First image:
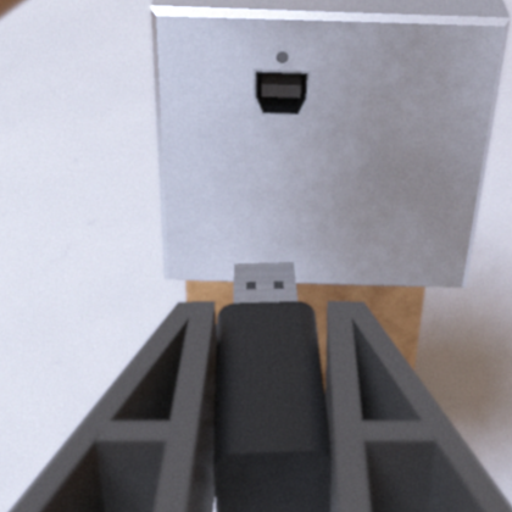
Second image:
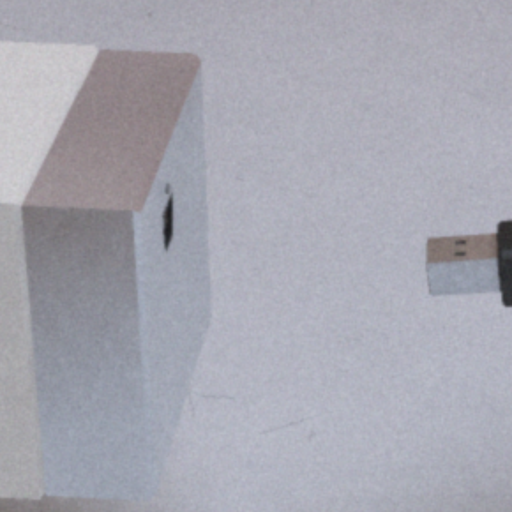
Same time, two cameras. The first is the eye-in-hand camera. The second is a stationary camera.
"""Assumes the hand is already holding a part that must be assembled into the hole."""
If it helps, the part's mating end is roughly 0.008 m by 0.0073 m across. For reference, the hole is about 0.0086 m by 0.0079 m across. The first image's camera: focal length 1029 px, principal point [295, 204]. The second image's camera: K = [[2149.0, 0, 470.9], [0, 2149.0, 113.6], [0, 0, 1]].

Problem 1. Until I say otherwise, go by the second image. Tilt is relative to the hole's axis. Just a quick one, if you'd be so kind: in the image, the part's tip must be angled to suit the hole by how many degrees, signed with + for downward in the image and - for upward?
-7°

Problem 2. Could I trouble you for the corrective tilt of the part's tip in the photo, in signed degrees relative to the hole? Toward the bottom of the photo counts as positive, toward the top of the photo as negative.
-7°

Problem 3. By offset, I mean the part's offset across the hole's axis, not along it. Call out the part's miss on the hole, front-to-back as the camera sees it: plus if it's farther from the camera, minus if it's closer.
+1.4 mm

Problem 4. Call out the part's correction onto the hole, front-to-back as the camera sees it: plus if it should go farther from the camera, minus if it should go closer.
-1.4 mm
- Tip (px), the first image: [264, 284]
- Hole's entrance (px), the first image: [281, 93]
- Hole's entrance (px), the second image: [168, 223]
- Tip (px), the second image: [428, 268]
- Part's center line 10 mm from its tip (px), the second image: [487, 264]
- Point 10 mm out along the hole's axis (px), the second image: [227, 226]
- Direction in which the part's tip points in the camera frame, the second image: [-1.00, 0.07, 0.04]
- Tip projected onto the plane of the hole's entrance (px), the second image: [167, 256]
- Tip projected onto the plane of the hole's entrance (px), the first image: [271, 121]
